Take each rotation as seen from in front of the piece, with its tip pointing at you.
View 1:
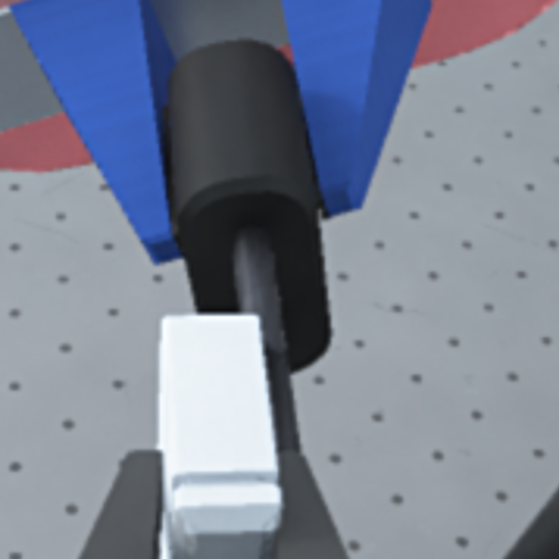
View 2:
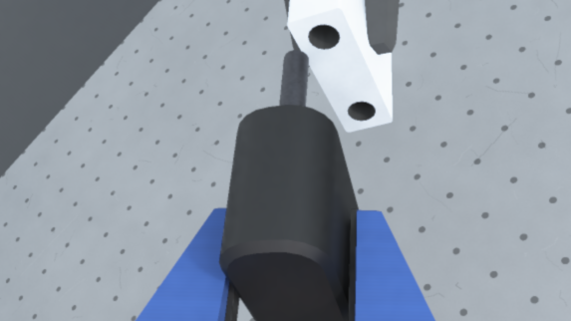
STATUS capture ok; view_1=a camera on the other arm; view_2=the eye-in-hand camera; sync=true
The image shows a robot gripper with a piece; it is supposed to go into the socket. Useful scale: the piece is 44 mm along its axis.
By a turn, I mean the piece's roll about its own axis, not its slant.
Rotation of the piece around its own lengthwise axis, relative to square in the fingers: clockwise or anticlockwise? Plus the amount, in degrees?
clockwise, 10 deg
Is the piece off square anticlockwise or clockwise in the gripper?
clockwise
